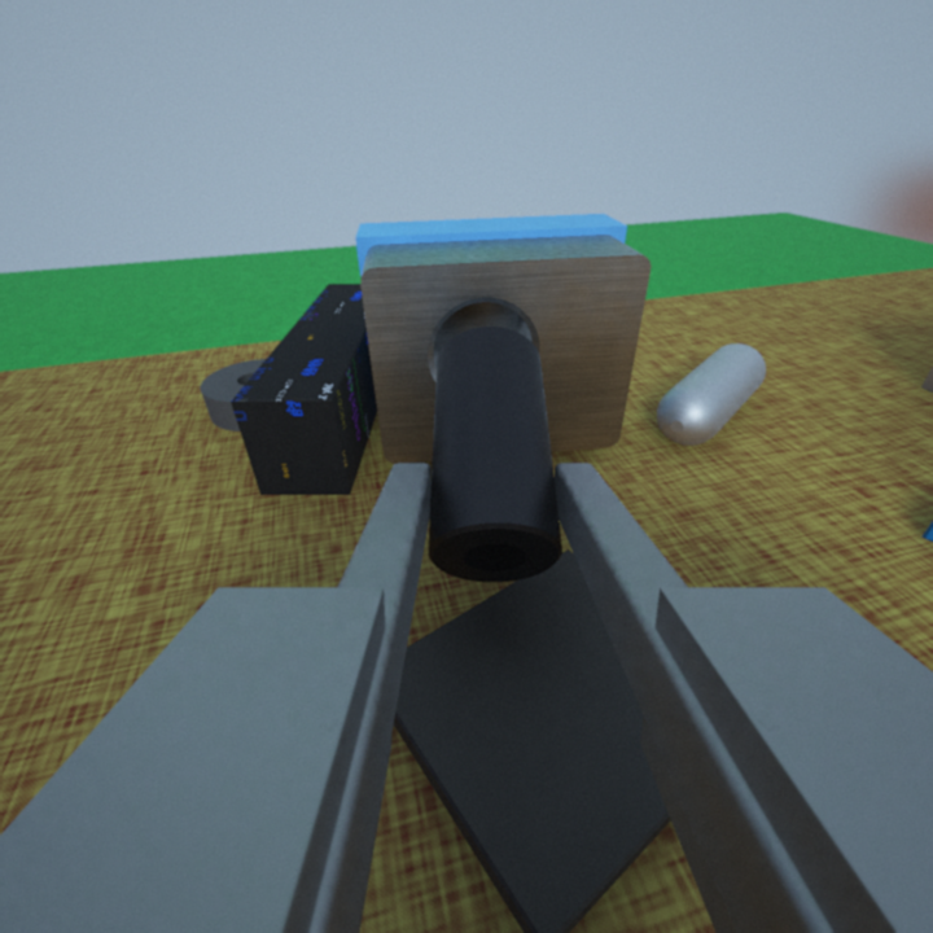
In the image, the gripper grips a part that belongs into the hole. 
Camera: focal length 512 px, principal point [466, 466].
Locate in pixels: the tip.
[488, 367]
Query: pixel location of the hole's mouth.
[484, 354]
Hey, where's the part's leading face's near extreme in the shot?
[471, 329]
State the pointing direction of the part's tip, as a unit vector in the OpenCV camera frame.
[0.00, -0.82, 0.57]
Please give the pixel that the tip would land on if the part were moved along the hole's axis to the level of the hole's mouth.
[482, 349]
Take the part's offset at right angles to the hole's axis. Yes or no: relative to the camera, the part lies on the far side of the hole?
No
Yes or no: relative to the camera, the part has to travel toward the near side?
No
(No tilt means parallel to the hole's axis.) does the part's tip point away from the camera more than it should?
no
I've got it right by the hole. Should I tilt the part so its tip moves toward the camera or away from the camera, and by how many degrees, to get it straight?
Tip away from the camera, 17°
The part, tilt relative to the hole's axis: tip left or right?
Right
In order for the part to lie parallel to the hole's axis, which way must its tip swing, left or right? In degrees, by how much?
Left, 12°
